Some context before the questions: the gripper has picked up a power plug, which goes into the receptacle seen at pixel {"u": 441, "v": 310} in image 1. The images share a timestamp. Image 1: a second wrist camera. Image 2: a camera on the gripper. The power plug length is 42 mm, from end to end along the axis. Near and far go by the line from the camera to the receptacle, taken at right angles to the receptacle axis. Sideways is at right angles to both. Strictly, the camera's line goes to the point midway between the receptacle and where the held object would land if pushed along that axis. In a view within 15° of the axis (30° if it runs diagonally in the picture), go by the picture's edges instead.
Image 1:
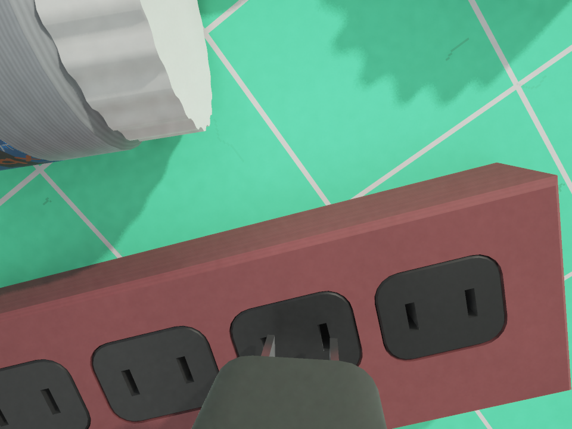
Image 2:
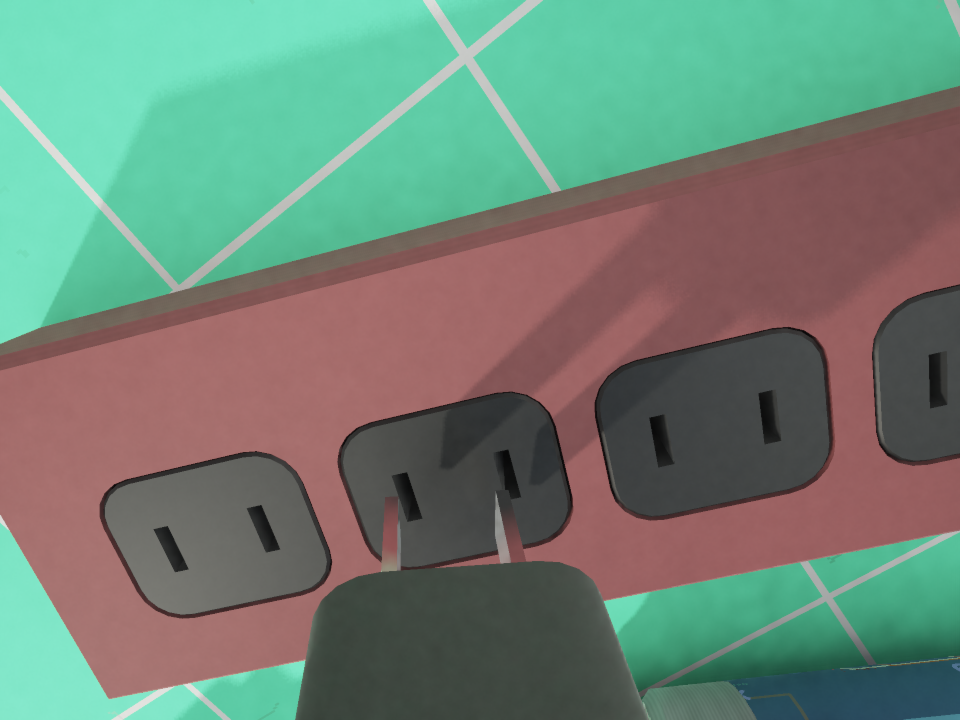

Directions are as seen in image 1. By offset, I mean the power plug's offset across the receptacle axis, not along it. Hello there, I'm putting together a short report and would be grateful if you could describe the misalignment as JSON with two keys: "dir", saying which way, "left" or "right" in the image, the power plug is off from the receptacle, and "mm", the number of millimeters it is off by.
{"dir": "left", "mm": 30}

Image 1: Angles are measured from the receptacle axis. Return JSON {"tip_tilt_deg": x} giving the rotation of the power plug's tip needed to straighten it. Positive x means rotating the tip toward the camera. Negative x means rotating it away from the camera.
{"tip_tilt_deg": 7}

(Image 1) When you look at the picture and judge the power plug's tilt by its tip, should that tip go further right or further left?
The tip should go further left.

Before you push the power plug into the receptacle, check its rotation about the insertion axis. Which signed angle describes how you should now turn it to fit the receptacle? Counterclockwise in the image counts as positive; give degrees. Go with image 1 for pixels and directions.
+14°

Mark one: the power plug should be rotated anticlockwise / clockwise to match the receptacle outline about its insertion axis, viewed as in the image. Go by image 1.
anticlockwise
